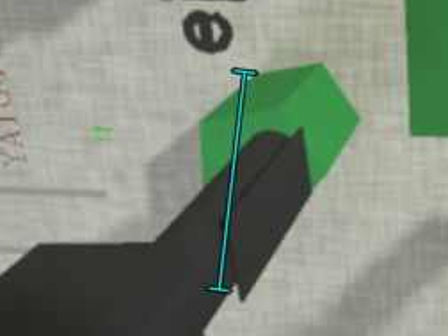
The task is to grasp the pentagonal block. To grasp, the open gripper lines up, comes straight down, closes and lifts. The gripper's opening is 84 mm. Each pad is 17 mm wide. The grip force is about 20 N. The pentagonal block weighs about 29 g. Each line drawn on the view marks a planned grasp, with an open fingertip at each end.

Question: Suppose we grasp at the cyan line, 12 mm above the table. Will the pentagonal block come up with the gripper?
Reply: No.
